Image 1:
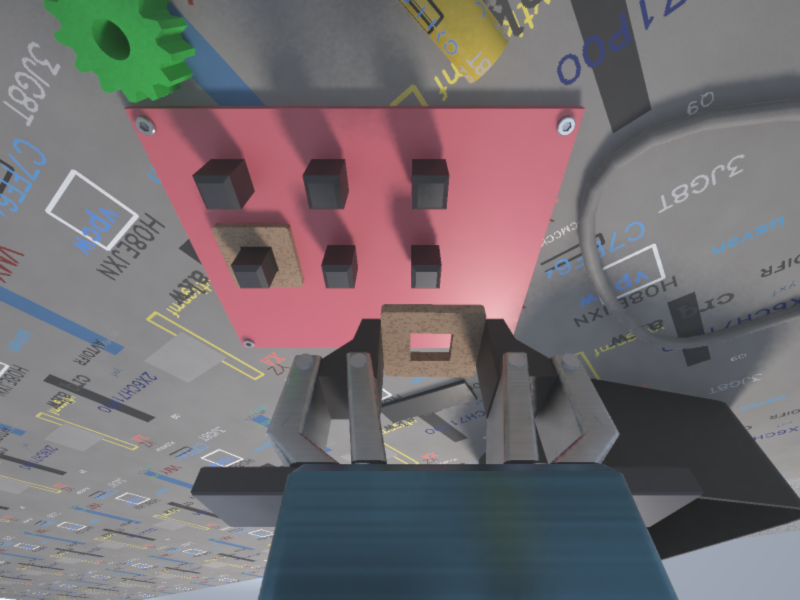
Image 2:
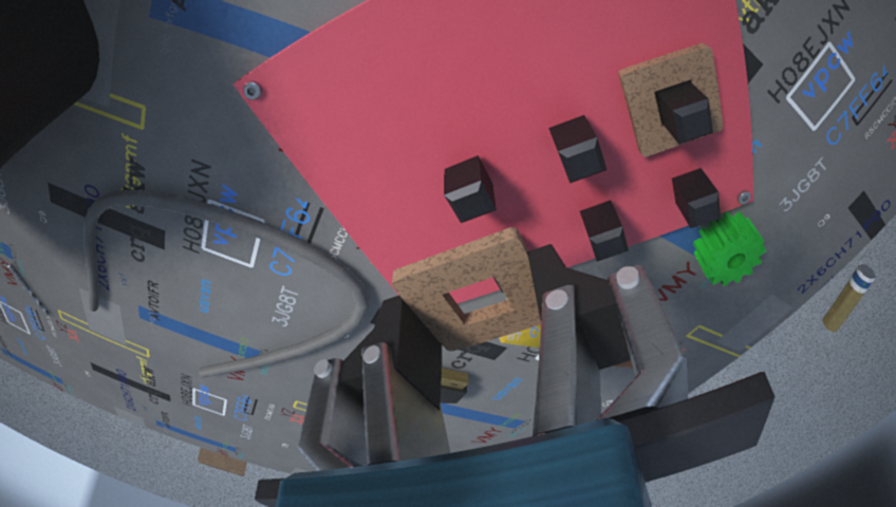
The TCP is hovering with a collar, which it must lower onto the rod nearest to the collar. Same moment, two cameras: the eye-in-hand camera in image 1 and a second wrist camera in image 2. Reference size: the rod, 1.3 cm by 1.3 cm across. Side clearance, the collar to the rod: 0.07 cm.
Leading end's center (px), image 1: x=430, y=338
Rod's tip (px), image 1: x=426, y=280
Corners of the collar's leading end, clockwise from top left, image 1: x=381, y=303, x=485, y=304, x=471, y=368, x=385, y=367
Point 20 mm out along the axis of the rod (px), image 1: x=428, y=311
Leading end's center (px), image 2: x=477, y=290
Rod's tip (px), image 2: x=470, y=206
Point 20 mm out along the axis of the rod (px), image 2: x=473, y=248
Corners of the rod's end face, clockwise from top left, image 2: x=452, y=201, x=478, y=191, x=489, y=211, x=463, y=221
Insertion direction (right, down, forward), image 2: [0.00, -0.68, 0.73]
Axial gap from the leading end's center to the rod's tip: 35.4 mm
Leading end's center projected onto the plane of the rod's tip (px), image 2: x=472, y=209
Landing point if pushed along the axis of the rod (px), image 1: x=426, y=277
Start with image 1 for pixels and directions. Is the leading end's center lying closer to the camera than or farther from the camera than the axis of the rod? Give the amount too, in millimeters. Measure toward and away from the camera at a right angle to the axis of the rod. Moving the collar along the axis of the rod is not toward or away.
1.4 mm closer
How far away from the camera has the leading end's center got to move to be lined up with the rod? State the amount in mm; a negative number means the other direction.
+1.4
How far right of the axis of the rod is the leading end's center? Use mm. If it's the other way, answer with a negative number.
+0.1
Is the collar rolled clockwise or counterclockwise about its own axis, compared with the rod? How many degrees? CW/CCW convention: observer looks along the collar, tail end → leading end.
0°
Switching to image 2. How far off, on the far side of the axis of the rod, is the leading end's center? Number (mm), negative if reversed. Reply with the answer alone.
+1.3
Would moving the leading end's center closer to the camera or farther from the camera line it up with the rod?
Closer
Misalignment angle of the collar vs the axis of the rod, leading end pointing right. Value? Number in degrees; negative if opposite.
-1
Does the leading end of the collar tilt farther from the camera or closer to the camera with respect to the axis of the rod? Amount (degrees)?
0°
